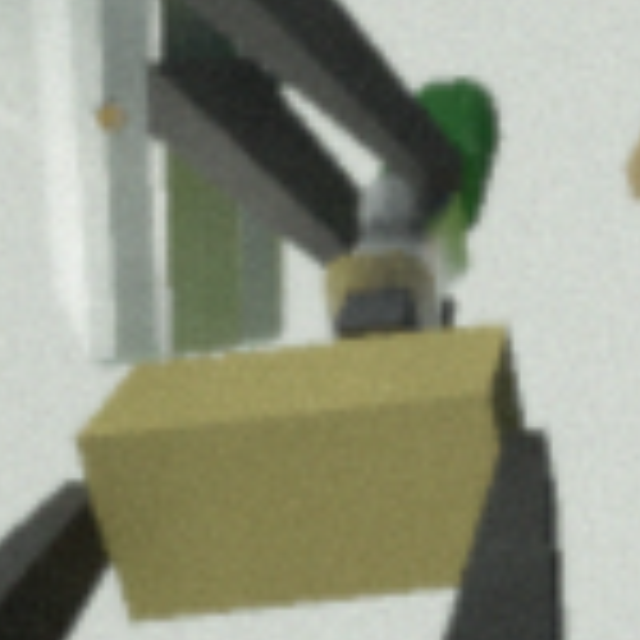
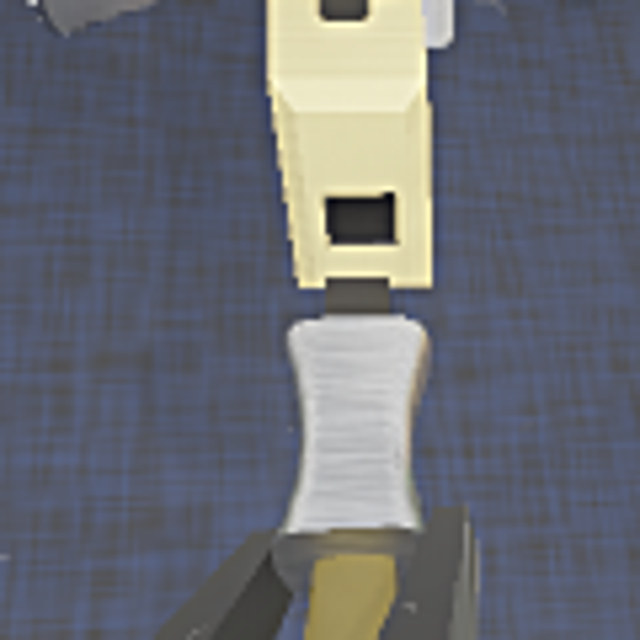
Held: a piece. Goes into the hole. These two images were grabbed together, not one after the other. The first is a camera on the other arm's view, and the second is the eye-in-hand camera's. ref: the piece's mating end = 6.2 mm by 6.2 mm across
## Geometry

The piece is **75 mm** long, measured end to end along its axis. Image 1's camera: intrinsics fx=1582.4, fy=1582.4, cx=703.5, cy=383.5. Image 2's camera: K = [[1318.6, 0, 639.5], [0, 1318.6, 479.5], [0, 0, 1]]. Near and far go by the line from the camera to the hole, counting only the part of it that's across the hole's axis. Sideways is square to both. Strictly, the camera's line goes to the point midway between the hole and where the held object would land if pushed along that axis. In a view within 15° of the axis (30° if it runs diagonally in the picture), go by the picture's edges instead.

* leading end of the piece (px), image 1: (372, 353)
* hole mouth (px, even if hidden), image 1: (373, 417)
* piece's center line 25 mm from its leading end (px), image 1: (407, 255)
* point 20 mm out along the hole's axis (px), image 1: (411, 327)
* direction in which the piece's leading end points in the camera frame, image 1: [0.04, 0.43, -0.90]
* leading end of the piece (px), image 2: (360, 298)
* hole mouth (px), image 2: (361, 220)
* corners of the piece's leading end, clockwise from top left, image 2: (325, 277), (388, 275), (393, 318), (332, 320)
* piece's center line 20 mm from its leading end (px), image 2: (357, 453)
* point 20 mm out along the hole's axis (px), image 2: (365, 360)
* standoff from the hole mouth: 14 mm
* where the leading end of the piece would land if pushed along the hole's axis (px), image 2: (357, 202)
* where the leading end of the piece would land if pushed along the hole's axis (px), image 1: (342, 418)

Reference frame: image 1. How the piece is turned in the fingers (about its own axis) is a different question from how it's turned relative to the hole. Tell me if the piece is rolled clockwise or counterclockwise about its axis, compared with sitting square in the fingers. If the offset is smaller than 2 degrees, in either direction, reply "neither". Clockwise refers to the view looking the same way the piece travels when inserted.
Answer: clockwise

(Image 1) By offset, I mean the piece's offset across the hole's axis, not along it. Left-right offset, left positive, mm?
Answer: 2 mm

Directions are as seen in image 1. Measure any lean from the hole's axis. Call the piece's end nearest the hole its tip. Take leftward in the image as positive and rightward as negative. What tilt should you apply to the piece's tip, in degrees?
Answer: 2°
